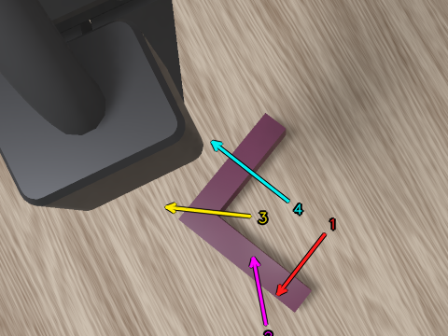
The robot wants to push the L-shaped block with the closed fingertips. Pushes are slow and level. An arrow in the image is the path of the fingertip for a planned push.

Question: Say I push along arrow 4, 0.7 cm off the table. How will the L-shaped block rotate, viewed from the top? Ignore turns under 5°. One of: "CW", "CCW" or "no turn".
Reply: CCW
